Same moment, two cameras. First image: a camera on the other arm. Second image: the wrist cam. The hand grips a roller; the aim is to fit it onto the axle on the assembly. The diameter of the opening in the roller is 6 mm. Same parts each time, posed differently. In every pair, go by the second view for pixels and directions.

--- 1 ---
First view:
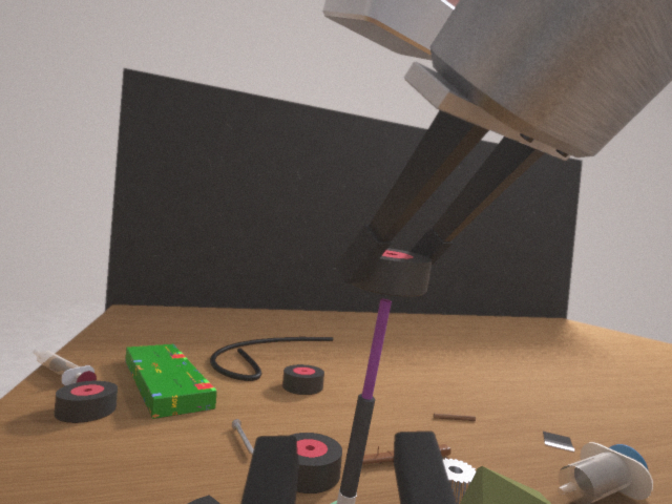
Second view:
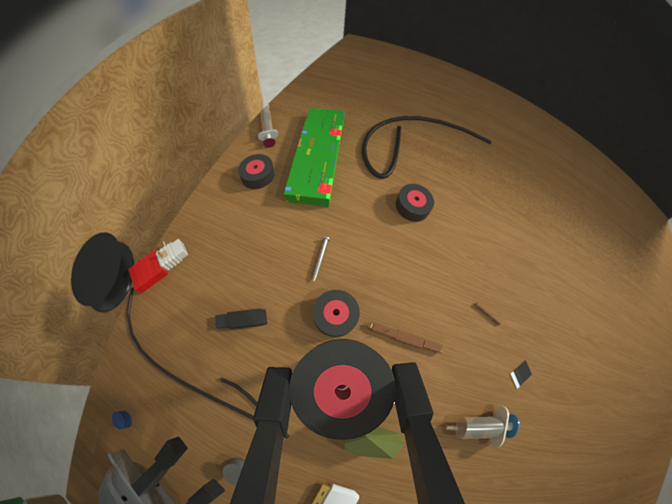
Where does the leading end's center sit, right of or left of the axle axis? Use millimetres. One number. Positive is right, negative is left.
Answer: 0

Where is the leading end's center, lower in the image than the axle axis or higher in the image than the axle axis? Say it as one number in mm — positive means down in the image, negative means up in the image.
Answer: -1
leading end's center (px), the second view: (342, 383)
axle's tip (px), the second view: (341, 383)

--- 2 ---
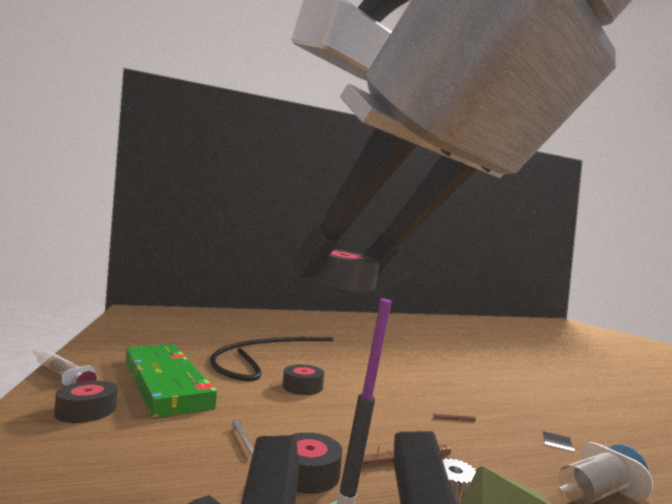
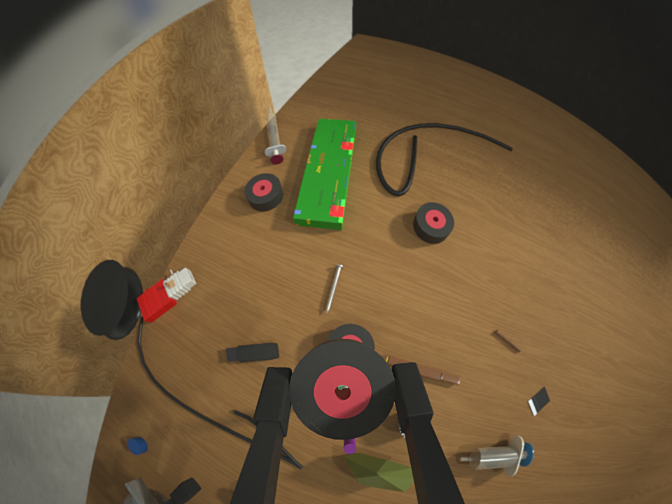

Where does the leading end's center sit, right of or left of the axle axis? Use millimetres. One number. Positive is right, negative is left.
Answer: -2

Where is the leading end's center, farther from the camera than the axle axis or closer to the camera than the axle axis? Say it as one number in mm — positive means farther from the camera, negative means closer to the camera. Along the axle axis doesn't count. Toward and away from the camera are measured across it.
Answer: -32
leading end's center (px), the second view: (342, 383)
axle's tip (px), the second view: (350, 448)

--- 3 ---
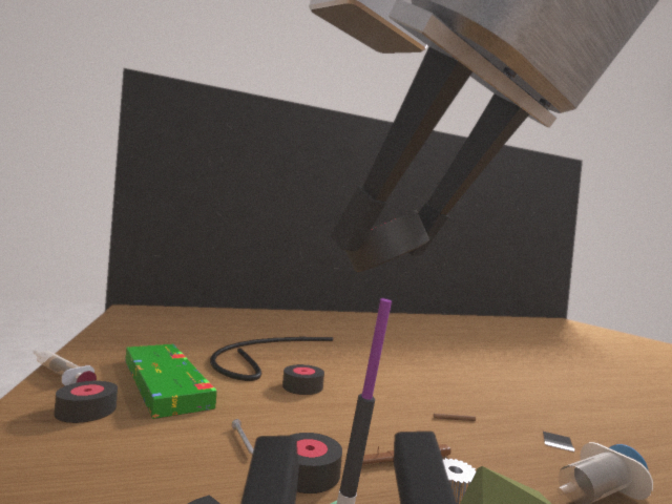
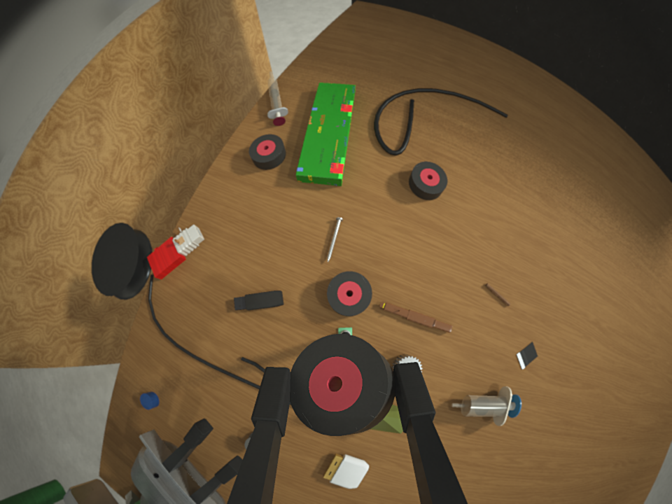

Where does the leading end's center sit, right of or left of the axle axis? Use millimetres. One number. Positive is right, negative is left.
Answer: -1

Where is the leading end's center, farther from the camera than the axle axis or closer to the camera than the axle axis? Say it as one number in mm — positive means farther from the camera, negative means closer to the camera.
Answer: -1
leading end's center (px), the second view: (349, 388)
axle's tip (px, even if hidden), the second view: (350, 373)

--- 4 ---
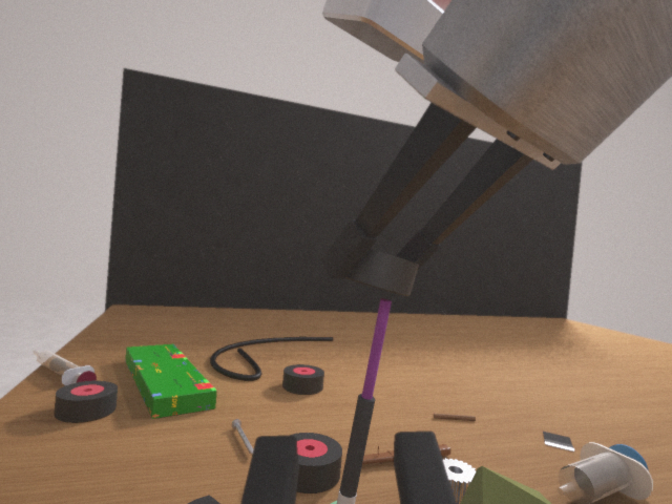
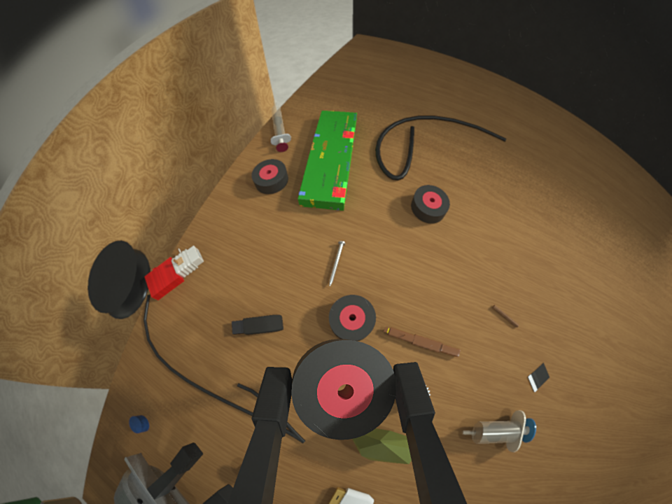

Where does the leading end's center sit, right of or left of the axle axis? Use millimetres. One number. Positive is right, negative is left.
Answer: -7

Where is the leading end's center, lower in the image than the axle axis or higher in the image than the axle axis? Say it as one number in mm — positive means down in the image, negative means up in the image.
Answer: -6
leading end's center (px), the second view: (338, 383)
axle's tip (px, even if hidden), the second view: (354, 392)

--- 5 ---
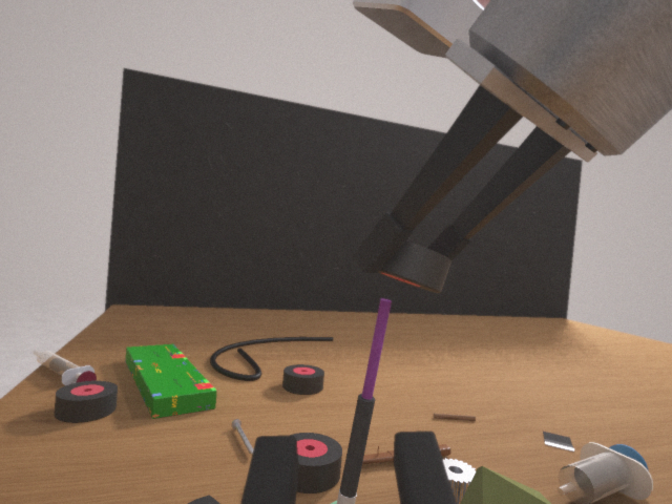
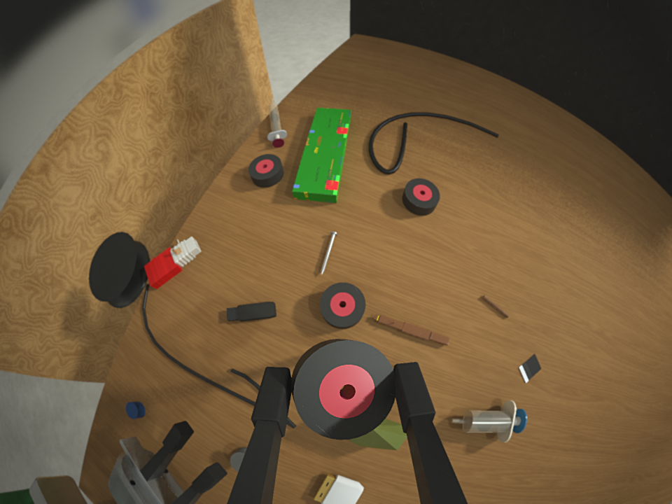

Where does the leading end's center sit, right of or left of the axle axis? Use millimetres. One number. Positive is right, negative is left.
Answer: +1

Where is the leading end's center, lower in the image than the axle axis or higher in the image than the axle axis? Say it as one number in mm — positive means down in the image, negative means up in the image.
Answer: +6
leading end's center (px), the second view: (337, 383)
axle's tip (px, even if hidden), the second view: (336, 366)

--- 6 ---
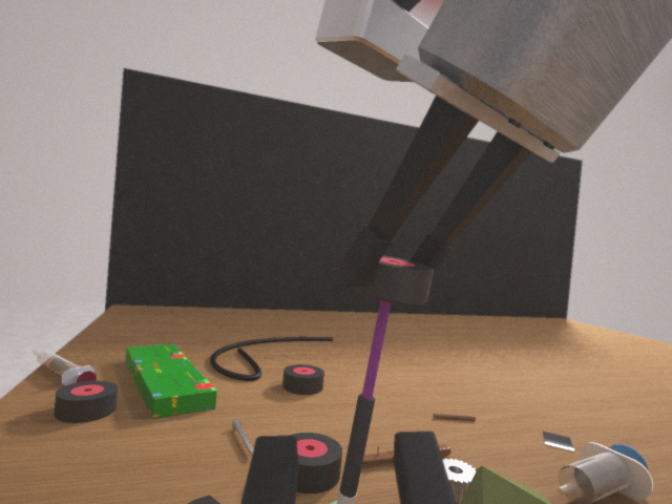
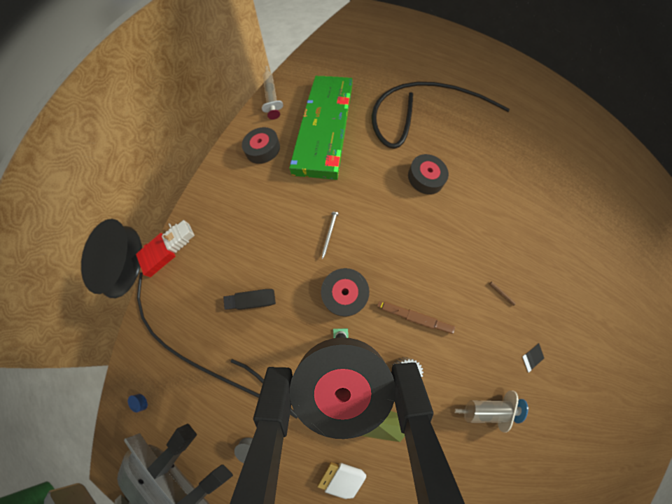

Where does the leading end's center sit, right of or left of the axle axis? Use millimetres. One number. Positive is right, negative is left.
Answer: 0

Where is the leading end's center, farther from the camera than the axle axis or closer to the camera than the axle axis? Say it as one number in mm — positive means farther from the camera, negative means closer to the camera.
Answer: 0
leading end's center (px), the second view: (342, 381)
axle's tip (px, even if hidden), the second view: (342, 378)
